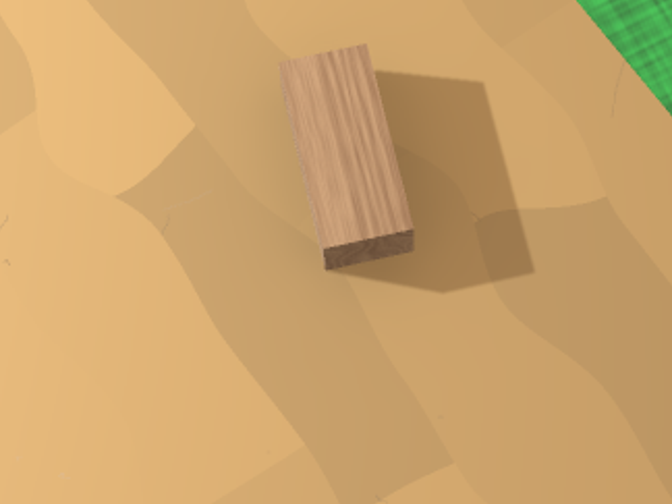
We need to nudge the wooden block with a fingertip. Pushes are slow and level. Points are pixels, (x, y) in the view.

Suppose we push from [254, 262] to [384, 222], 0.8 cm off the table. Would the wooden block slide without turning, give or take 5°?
No.
